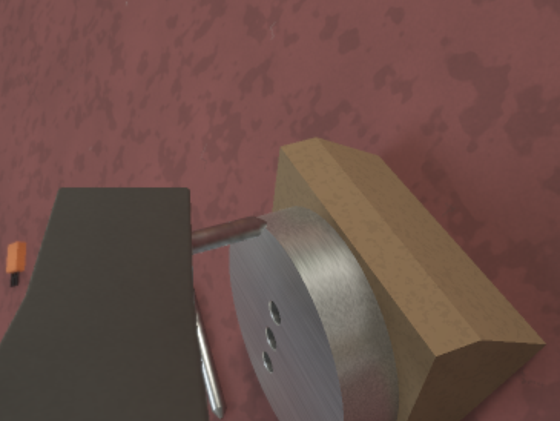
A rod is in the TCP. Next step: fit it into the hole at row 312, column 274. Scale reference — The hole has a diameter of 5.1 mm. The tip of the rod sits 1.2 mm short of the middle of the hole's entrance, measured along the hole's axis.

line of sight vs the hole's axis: 71.1 degrees
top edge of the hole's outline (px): (270, 301)
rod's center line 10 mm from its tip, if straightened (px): (219, 236)
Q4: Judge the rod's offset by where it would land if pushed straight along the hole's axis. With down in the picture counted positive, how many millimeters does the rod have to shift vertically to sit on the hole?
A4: 18.0 mm
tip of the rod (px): (265, 223)
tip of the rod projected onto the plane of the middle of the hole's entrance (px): (271, 221)
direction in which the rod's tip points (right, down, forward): [0.91, -0.20, 0.37]
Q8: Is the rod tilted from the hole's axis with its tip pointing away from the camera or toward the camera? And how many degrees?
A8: away, 7.9 degrees
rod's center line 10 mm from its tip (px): (221, 235)
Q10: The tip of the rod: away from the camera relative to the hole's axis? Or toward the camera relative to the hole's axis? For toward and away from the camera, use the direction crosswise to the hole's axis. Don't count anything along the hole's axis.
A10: toward
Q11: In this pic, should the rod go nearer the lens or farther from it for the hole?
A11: Farther
